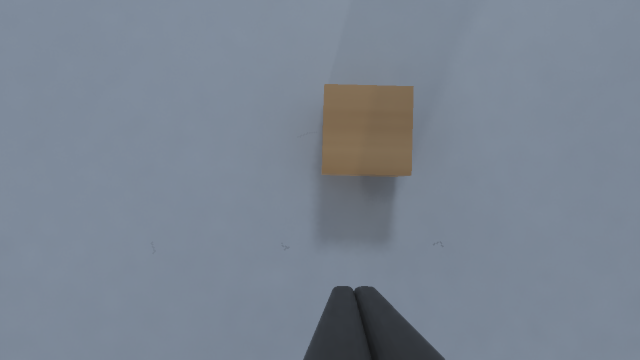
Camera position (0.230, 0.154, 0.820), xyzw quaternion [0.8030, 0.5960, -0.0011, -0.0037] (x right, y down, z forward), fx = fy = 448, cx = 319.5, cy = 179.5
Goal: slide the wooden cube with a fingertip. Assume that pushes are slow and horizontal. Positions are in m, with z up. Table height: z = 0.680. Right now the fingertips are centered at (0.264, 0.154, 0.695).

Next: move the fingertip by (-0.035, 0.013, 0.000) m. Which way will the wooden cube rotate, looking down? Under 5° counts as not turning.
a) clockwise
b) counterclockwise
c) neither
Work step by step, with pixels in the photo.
The push goes from (353, 298) to (362, 164).
In the photo, it goes mostly up.
The center of mass is at (363, 134).
The push's line passes through the center of mass.
Pushing up, through the center of mass, slides it with almost no turn.
Answer: c
